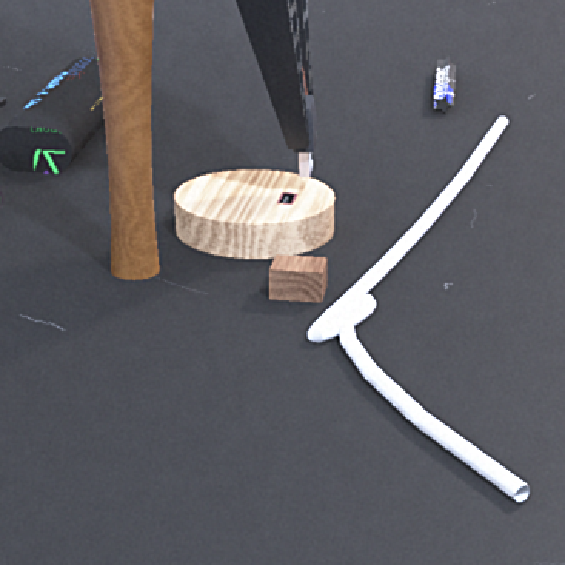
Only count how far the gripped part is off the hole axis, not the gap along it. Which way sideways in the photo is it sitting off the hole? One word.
right
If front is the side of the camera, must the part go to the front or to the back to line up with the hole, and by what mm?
To the front, 11.4 mm.
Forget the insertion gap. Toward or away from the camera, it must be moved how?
Toward the camera
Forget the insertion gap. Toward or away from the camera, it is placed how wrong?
Too far away from the camera
